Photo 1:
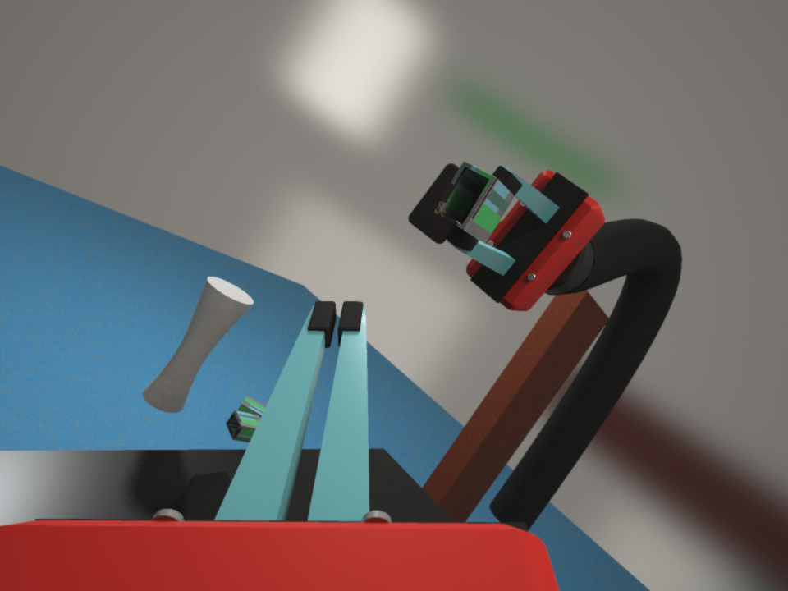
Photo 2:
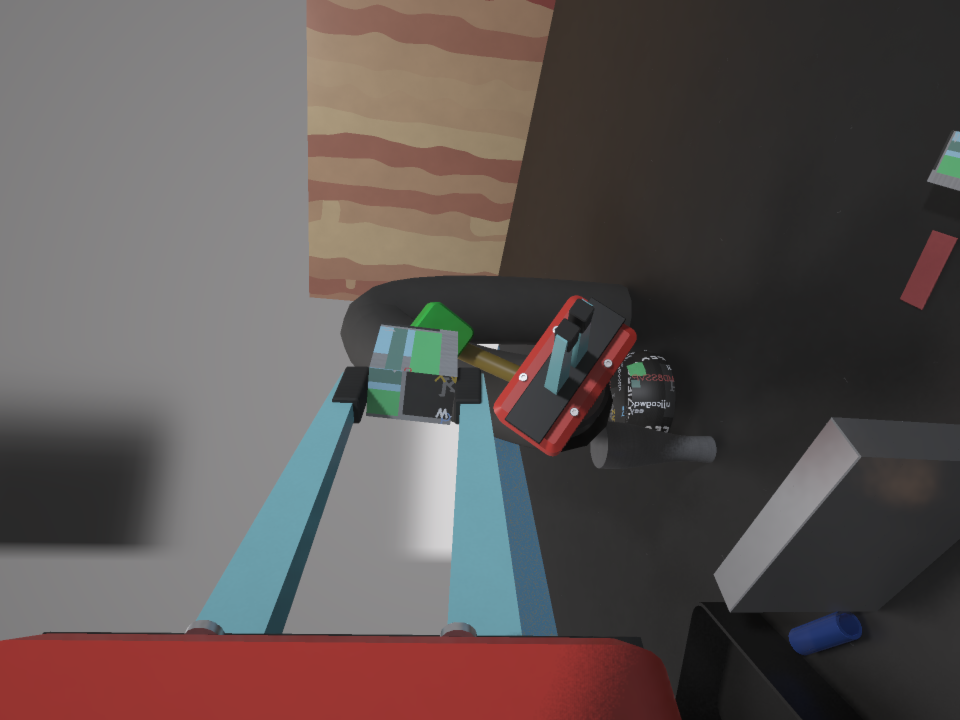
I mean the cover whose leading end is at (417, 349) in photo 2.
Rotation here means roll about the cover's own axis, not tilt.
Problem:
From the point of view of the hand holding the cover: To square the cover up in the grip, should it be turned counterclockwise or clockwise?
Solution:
Counterclockwise
